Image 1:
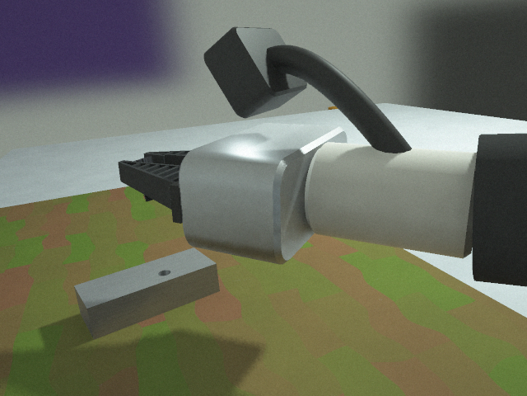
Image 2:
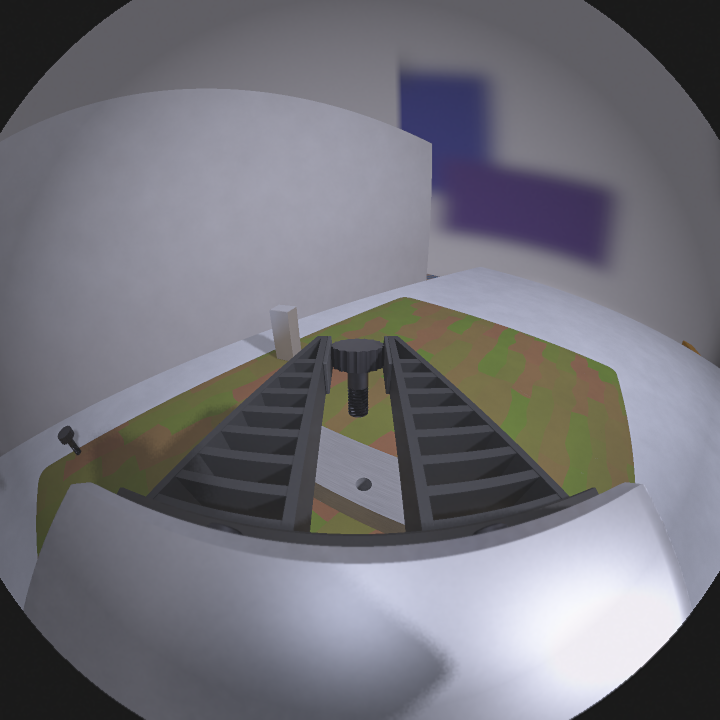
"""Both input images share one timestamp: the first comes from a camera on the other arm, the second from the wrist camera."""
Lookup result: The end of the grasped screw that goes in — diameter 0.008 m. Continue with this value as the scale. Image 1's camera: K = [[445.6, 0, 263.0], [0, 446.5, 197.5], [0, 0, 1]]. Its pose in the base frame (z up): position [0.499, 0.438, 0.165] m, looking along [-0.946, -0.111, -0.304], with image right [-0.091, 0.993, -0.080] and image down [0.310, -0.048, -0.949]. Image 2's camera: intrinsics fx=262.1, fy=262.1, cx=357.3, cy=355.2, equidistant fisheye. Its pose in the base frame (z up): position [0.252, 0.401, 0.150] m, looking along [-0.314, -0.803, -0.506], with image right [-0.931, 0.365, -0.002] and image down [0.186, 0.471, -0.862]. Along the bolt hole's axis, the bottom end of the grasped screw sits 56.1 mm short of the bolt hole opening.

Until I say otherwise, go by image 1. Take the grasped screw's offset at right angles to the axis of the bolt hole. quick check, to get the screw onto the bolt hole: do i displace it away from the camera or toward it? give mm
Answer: away from the camera, 3.4 mm
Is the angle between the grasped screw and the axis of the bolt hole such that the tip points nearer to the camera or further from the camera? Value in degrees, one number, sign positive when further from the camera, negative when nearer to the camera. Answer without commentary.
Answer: -9
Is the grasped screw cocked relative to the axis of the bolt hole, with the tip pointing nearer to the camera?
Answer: Yes
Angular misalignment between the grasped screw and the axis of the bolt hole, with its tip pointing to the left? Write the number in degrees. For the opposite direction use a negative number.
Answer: -10
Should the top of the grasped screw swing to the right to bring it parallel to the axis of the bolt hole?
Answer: Yes
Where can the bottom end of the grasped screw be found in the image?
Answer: (151, 199)
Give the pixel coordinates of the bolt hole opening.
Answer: (164, 272)
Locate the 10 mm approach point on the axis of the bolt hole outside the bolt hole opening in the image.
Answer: (162, 260)
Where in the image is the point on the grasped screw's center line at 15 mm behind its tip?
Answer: (143, 178)
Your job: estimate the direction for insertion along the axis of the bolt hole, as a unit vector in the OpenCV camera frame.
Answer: [0.08, 0.95, 0.30]
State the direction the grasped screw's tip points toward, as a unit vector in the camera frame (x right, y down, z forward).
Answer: [0.29, 0.94, 0.19]
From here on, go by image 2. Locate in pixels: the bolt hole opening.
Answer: (363, 484)
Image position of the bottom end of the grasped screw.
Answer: (358, 413)
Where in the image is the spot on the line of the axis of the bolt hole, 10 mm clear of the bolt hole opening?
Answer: (363, 474)
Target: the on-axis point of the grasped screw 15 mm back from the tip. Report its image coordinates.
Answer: (357, 377)
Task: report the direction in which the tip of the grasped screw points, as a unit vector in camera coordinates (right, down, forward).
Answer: [0.01, 0.96, 0.29]
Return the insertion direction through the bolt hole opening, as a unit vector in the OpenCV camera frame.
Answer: [0.00, 0.86, 0.51]
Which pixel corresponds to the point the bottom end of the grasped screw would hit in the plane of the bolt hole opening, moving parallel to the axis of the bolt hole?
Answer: (358, 487)
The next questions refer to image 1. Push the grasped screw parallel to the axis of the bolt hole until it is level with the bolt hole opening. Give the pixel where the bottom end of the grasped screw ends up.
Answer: (163, 275)
